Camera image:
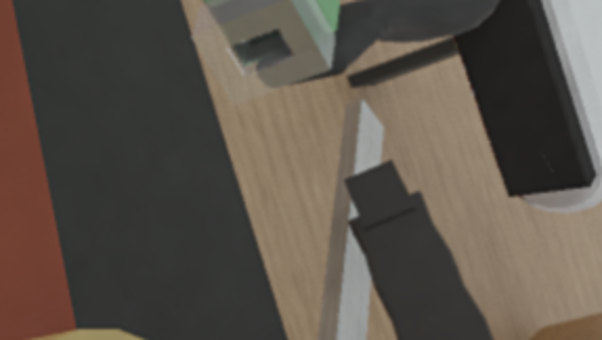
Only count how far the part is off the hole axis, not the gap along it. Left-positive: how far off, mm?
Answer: -16.3 mm

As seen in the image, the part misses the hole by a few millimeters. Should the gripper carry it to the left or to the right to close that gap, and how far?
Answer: To the left, 16.3 mm

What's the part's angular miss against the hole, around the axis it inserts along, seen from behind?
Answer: 7.7 degrees clockwise

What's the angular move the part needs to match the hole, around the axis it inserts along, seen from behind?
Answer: 7.7 degrees counterclockwise

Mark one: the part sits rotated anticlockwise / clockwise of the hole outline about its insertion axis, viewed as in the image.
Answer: clockwise

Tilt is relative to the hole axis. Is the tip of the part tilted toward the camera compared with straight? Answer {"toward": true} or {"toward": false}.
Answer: {"toward": false}

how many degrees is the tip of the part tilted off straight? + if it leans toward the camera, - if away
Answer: -5.0°

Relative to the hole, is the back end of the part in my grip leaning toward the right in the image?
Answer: Yes

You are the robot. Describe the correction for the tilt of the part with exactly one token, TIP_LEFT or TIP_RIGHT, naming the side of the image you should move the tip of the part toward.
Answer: TIP_RIGHT

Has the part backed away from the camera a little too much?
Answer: Yes
